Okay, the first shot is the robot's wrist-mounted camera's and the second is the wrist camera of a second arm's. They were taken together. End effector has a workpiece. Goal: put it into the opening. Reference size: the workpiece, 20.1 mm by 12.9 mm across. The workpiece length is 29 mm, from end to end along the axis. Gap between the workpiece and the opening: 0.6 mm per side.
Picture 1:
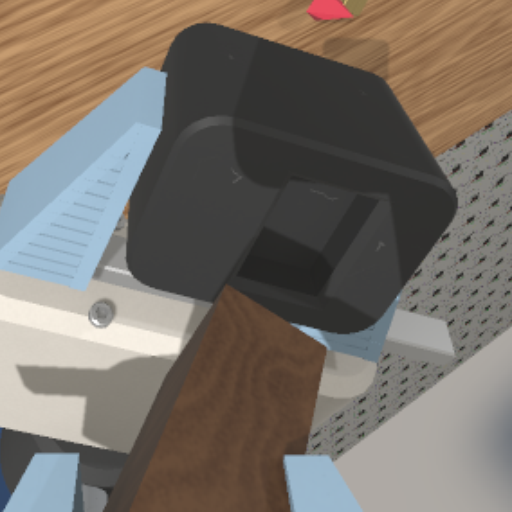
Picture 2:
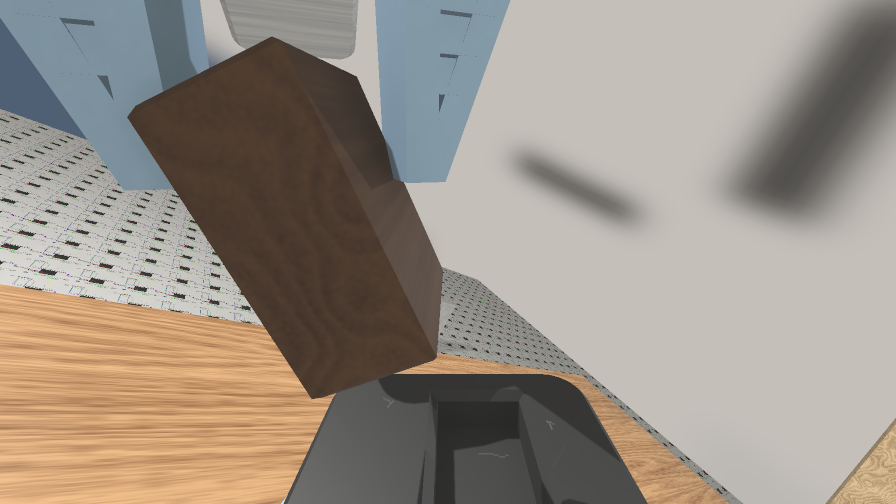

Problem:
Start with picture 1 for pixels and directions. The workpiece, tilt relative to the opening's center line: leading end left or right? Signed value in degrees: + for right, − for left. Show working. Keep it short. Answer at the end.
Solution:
Leading end at (241, 358)
10 mm back along its center line: (216, 430)
If it were straight, that would be at (251, 440)
The difference has a component of 32.7 px left
At about 9.15 px/mm, that's 32.7 / 9.15 = 3.6 mm
Its back end leans asin(3.6 / 10) = 21° that way, so its leading end points right
Final answer: 21
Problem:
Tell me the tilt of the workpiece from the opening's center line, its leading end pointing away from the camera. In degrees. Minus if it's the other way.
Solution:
9
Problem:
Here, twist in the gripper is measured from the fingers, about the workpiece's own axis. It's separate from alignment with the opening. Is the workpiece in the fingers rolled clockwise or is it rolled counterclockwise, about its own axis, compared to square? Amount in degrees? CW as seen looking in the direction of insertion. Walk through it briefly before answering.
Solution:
Across its leading end, its midline runs from (199, 332) to (283, 386)
Square in the fingers, that would run from (196, 343) to (288, 374)
So it's rolled about 22° clockwise
Final answer: 22° clockwise
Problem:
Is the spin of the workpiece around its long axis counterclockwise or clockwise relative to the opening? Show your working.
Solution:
Across its leading end, its midline runs from (199, 332) to (283, 386)
Matched to the opening, that would run from (199, 333) to (284, 385)
So it's rolled about 2° clockwise
Final answer: Clockwise
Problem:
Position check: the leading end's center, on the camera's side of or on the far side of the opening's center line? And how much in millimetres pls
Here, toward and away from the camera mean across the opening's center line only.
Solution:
3.6 mm to the camera's side
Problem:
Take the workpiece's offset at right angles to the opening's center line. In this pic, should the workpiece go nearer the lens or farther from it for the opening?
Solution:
Farther
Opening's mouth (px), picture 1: (307, 245)
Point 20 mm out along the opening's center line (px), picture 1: (340, 364)
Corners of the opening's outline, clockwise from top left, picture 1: (293, 181), (382, 206), (318, 303), (236, 282)
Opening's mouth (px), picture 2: (484, 443)
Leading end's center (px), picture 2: (392, 325)
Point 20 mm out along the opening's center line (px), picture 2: (488, 313)
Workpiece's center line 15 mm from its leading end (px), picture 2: (333, 212)
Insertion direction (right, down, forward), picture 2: [0.00, 0.97, 0.25]
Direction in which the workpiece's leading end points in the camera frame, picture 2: [0.38, 0.88, 0.30]
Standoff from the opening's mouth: 19.9 mm
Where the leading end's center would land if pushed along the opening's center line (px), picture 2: (398, 461)
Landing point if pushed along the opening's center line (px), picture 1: (225, 241)
